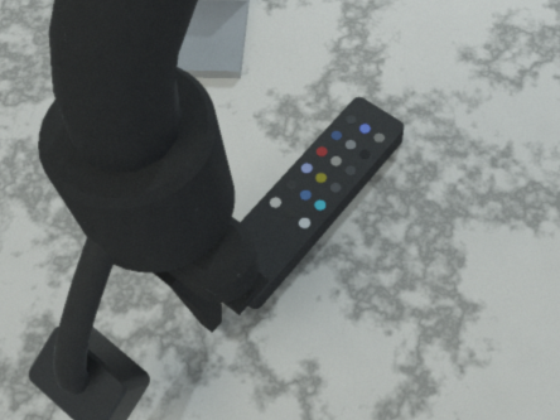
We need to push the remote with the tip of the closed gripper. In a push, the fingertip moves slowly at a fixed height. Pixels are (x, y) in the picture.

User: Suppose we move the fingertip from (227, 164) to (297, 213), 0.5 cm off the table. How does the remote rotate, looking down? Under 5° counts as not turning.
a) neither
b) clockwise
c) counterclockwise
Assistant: c

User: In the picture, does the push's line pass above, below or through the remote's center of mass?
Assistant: Below it

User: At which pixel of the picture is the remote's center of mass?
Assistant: (310, 196)

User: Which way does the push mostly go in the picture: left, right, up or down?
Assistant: right
